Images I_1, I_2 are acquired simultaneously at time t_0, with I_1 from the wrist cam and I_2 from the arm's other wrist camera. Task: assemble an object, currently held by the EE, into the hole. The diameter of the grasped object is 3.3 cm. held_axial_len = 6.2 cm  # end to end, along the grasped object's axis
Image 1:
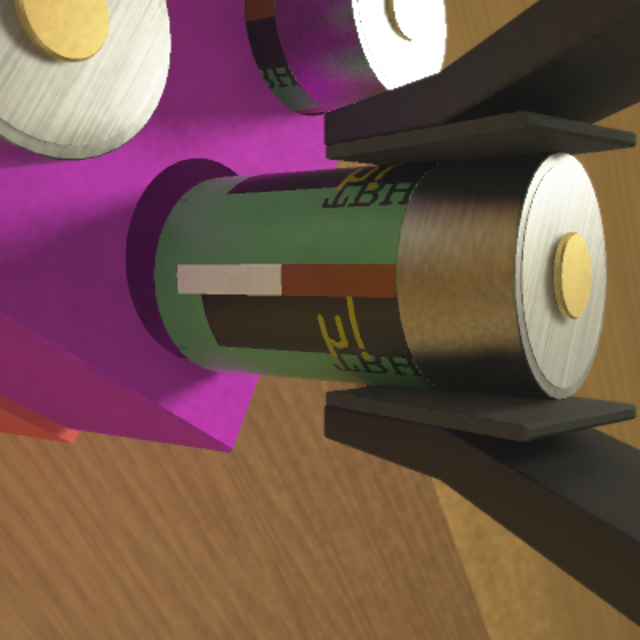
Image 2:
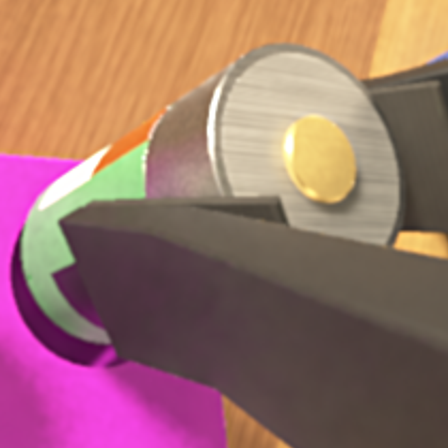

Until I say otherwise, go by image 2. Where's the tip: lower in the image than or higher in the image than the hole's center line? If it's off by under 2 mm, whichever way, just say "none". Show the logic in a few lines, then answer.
Tip at (104, 255), hole at (97, 277)
Gap along the axis ≈ 2.3 mm
Pushed straight in, it lands at (99, 258)
Its miss has a component of 16.3 px toward the top of the picture
Scale that way ≈ 5.26 px/mm
Offset = 16.3 / 5.26 = 3.1 mm
Answer: higher
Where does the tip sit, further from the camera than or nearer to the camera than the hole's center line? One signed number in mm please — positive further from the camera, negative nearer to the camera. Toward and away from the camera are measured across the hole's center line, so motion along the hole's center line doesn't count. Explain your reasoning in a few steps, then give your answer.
Image 2: tip at (104, 255), hole at (97, 277)
Image 1: tip at (227, 274), hole at (205, 259)
Let g be the gap along the axis, d the offset away from image 2's camera, and s the offset downward in image 2
s ≈ -3.1 mm
In image 2 it looks 2.9 mm out along the axis: 0.47 g + 0.88 d + 0.02 s = 2.9
In image 1 it looks 3.6 mm out along the axis: 0.71 g - 0.12 d - 0.69 s = 3.6
Solving: g = 2.4 mm, d = 2.1 mm
Answer: +2.1
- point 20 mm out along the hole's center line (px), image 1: (299, 258)
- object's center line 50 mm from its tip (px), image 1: (492, 275)
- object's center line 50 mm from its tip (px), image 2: (265, 183)
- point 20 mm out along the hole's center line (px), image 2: (148, 255)
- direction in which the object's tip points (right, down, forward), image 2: [-0.56, 0.24, 0.80]
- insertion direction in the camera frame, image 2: [-0.55, 0.25, 0.80]
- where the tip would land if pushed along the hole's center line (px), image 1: (217, 274)
